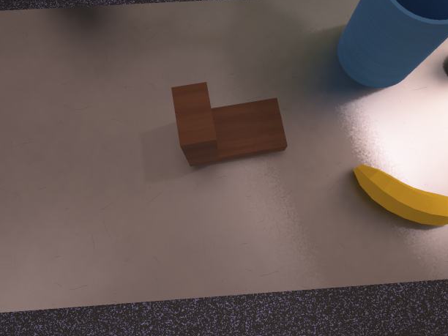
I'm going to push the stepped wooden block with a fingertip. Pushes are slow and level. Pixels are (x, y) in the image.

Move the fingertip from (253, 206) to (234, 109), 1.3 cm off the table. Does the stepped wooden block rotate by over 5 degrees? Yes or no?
Yes
